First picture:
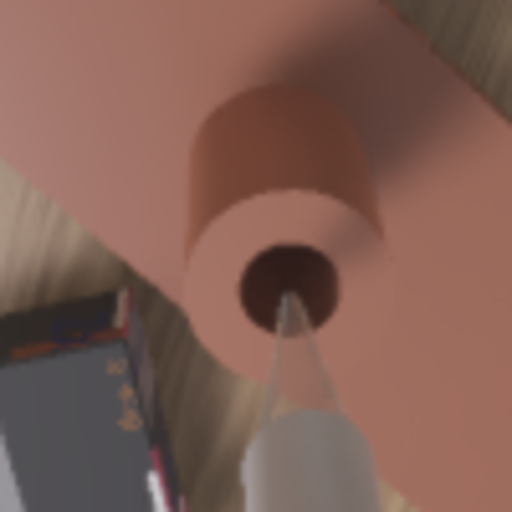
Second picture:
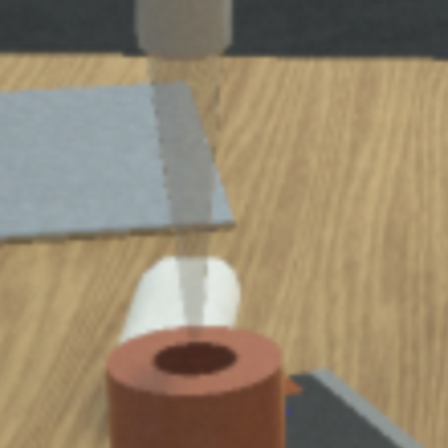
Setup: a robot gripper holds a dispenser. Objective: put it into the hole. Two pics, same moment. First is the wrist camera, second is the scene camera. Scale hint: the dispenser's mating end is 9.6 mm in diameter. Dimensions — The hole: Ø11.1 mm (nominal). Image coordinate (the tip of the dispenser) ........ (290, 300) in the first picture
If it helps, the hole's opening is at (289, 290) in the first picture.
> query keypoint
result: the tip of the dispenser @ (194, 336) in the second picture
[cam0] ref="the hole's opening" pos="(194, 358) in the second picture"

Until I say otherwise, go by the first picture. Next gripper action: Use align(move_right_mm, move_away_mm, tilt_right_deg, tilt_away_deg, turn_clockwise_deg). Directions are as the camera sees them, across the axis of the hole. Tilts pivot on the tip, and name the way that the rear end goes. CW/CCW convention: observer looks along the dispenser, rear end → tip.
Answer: align(0.1, 0.1, 0, 0, 0)
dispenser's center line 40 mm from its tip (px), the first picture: (309, 471)
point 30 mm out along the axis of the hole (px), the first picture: (302, 408)
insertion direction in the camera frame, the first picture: [0.01, -0.56, 0.83]
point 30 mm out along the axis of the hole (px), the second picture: (187, 139)
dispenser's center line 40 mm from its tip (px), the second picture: (184, 39)
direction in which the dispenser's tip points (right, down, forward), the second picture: [-0.01, 0.95, 0.32]
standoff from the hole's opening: 3 mm
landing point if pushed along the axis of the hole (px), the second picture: (195, 359)
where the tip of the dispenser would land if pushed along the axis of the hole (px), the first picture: (289, 289)
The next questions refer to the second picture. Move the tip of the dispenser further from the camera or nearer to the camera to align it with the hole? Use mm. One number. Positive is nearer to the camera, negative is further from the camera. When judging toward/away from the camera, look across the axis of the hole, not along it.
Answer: 0
